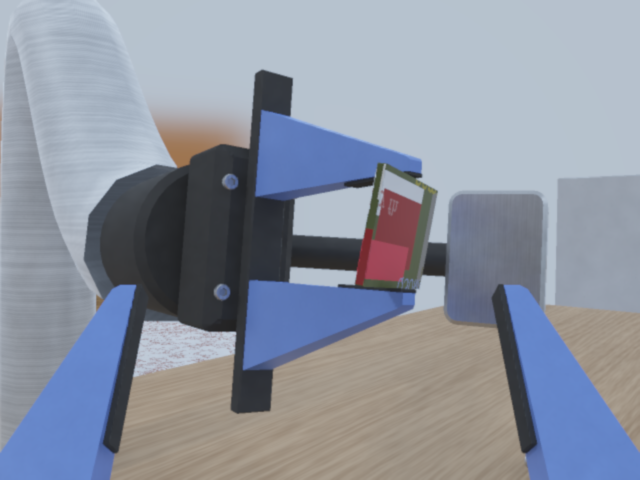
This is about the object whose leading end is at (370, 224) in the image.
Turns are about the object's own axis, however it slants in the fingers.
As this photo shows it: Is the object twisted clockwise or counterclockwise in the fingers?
Clockwise
